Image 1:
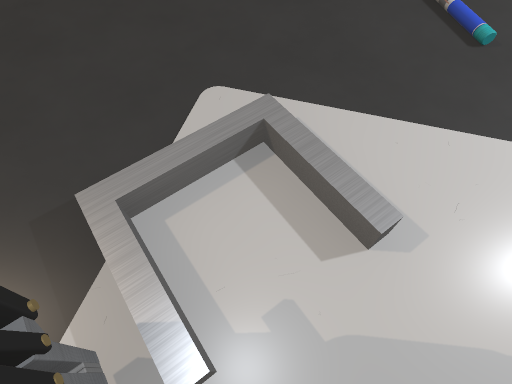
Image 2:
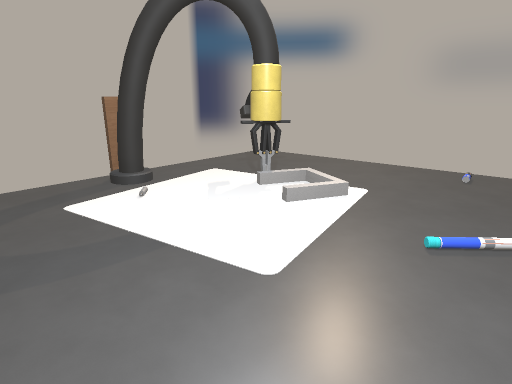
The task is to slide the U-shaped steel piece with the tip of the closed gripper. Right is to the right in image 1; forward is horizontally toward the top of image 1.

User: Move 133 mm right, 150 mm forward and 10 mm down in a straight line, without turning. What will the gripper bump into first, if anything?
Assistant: The U-shaped steel piece
